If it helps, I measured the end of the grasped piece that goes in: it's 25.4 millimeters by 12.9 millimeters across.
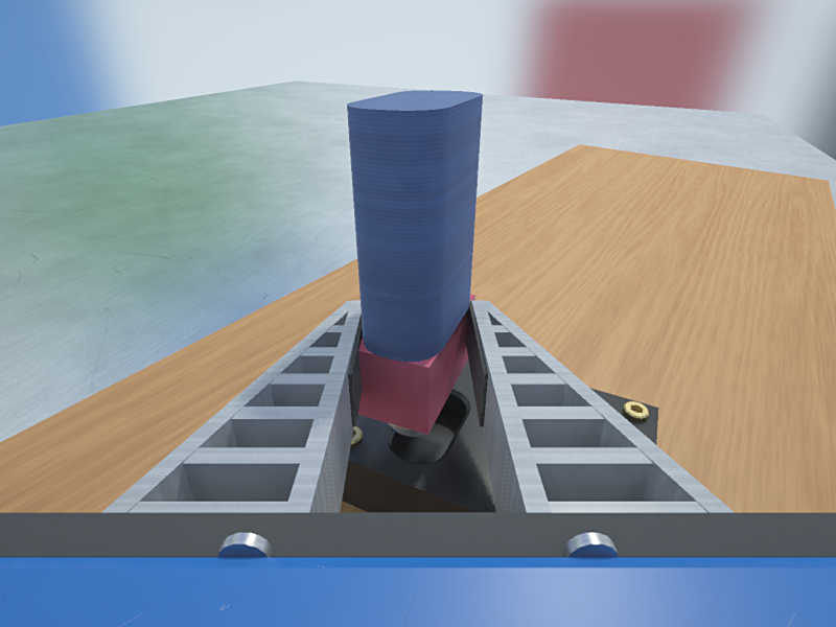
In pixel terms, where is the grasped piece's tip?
(419, 409)
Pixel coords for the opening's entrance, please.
(430, 421)
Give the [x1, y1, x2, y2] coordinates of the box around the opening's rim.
[391, 389, 466, 460]
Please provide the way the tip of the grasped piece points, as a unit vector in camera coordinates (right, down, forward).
[0.00, 0.86, 0.50]
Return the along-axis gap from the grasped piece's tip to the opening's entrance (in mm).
3.6
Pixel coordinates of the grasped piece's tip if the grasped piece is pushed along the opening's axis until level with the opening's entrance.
(419, 420)
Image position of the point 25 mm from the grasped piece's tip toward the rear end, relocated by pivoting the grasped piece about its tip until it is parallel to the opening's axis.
(422, 323)
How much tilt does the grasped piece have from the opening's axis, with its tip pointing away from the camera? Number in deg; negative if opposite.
-1
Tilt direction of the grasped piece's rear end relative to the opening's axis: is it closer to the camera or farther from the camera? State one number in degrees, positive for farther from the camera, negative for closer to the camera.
1
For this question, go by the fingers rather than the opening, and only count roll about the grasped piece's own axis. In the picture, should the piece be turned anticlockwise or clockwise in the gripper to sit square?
anticlockwise
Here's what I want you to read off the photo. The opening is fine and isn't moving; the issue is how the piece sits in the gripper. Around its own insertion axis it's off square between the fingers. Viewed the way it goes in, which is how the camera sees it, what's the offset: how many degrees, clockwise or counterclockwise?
22 degrees clockwise
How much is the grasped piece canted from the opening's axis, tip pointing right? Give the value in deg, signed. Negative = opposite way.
1
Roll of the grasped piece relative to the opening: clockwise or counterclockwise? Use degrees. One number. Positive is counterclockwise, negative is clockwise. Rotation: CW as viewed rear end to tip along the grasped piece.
3
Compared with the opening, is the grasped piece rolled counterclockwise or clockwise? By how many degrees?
3° counterclockwise
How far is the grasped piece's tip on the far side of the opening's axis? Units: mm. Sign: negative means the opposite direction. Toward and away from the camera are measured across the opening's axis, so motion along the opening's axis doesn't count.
0.1
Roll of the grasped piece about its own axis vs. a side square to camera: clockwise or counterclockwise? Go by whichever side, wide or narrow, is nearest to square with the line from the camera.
clockwise
